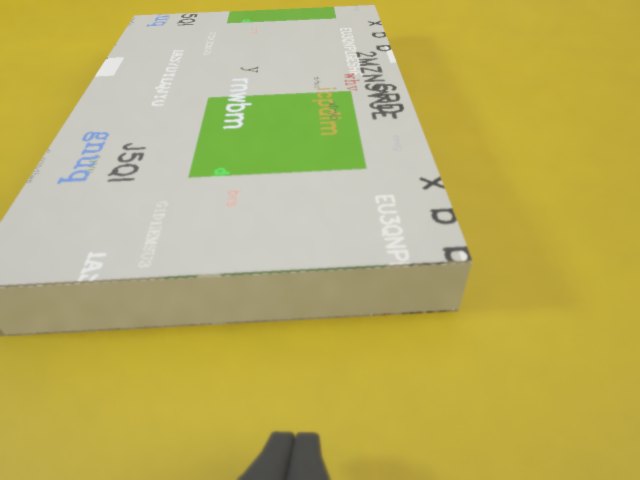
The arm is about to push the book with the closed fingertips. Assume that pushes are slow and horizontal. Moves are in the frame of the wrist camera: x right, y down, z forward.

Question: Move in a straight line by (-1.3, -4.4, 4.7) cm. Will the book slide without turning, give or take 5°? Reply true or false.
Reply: true

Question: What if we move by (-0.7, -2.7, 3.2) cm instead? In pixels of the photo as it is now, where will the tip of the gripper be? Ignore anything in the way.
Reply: (277, 298)

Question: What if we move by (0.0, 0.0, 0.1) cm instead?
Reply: (295, 436)

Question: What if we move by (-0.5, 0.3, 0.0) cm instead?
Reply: (273, 450)
